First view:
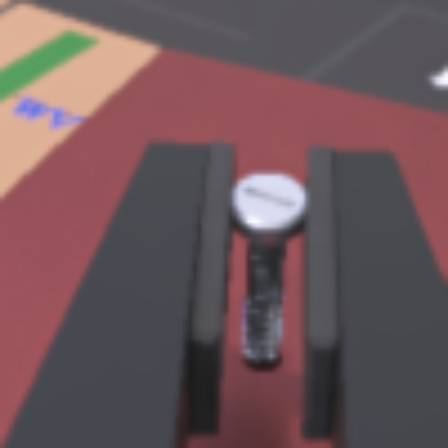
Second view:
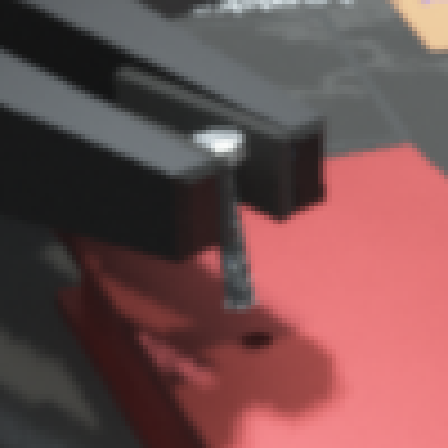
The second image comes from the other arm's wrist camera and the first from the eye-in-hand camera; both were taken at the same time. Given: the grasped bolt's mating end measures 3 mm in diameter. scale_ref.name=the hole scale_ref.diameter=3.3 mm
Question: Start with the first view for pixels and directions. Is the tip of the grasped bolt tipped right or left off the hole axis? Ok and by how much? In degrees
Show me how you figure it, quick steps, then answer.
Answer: Tip at (261, 347)
10 mm back along its center line: (266, 259)
If it were straight, that would be at (265, 243)
The difference has a component of 1.0 px right
At about 13.23 px/mm, that's 1.0 / 13.23 = 0.1 mm
Its tail end leans asin(0.1 / 10) = 1° that way, so its tip points left
Answer: left, 1 degree

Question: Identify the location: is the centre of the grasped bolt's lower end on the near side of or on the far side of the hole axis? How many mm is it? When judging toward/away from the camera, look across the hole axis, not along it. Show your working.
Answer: The first view: tip at (261, 347), hole at (263, 359)
The second view: tip at (241, 304), hole at (257, 340)
Let g be the gap along the axis, d the offset away from the first view's camera, and s the offset to the right in the first view
s ≈ -0.1 mm
In the first view it looks 1.0 mm out along the axis: 0.79 g + 0.62 d = 1.0
In the second view it looks 3.4 mm out along the axis: 0.88 g - 0.36 d - 0.32 s = 3.4
Solving: g = 2.9 mm, d = -2.1 mm
Answer: near side, 2.1 mm

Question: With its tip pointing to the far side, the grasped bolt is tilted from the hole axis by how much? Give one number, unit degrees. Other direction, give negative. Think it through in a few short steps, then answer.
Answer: Tip at (261, 347)
10 mm back along its center line: (266, 259)
If it were straight, that would be at (265, 243)
The difference has a component of 14.1 px to the near side
At about 7.45 px/mm, that's 14.1 / 7.45 = 1.9 mm
Its tail end leans asin(1.9 / 10) = 11° that way, so its tip points to the far side
Answer: 11

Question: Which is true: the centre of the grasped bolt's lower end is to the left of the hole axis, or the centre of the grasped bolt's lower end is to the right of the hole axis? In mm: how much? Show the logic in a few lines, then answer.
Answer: Tip at (261, 347), hole at (263, 359)
Gap along the axis ≈ 2.9 mm
Pushed straight in, it lands at (260, 376)
Its miss has a component of 1.6 px left
Scale that way ≈ 12.32 px/mm
Offset = 1.6 / 12.32 = 0.1 mm
Answer: left, 0.1 mm
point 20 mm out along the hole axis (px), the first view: (271, 149)
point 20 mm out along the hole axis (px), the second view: (249, 145)
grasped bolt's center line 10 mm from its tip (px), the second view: (224, 205)
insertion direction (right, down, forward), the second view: [0.10, 0.85, 0.52]
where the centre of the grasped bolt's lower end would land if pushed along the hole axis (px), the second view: (242, 331)
